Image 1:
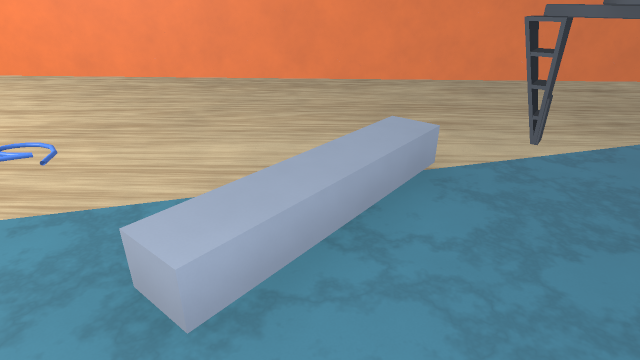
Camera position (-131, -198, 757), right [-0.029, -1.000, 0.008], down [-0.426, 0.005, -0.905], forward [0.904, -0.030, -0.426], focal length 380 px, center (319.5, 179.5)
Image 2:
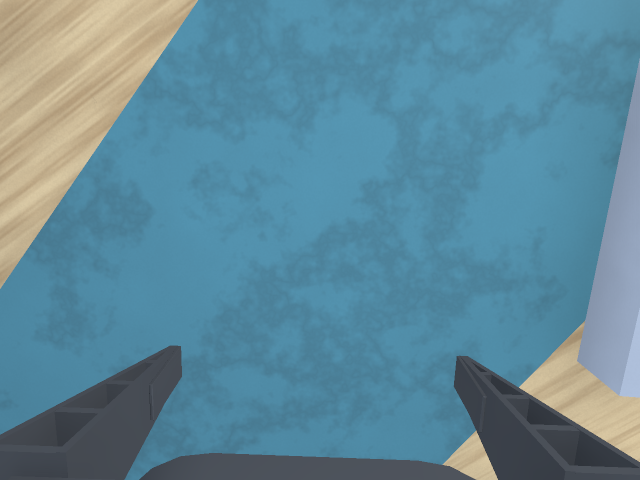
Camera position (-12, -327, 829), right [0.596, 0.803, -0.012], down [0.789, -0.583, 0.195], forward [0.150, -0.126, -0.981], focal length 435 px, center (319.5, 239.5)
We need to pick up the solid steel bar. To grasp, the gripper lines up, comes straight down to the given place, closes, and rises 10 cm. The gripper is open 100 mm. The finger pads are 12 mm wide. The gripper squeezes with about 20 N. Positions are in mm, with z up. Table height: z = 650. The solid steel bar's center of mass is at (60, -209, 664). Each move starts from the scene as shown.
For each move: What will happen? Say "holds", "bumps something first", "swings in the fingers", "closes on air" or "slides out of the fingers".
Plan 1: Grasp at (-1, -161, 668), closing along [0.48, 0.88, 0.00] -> swings in the fingers
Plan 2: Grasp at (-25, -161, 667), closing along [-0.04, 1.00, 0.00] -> slides out of the fingers
